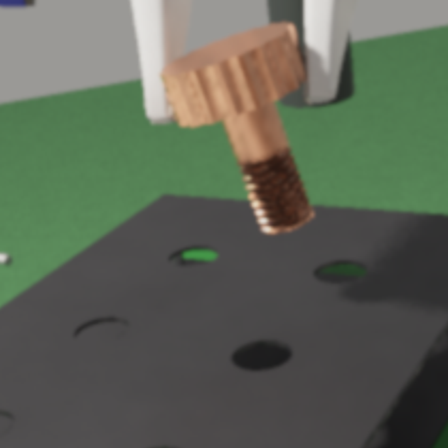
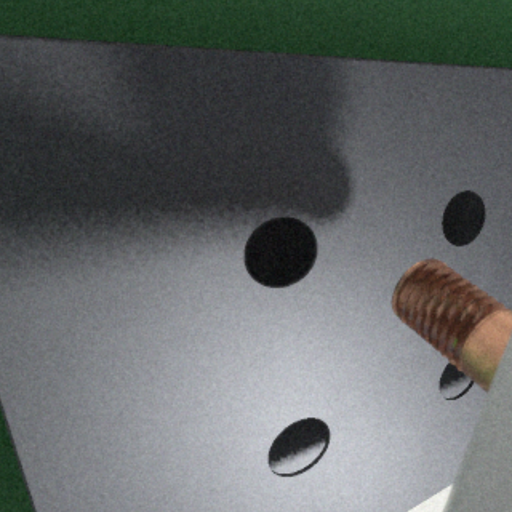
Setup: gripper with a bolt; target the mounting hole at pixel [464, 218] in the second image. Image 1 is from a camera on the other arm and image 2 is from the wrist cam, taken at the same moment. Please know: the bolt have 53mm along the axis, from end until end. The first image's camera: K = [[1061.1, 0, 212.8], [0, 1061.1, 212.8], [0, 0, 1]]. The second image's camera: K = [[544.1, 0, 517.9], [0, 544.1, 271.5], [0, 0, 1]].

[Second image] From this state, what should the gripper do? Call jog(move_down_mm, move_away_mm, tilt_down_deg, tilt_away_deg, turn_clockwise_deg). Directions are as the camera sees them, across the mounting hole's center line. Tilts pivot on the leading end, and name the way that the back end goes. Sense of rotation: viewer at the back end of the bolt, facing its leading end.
jog(-20.4, 26.7, -9, -9, 0)
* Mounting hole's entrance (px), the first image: (262, 355)
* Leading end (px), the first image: (288, 222)
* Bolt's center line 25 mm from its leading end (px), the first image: (259, 142)
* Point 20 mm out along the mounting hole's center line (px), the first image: (252, 287)
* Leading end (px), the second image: (419, 288)
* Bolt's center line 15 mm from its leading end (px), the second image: (464, 324)
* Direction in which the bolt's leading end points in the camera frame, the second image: [-0.72, -0.47, 0.50]
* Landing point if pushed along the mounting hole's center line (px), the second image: (361, 258)
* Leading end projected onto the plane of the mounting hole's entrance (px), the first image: (297, 297)
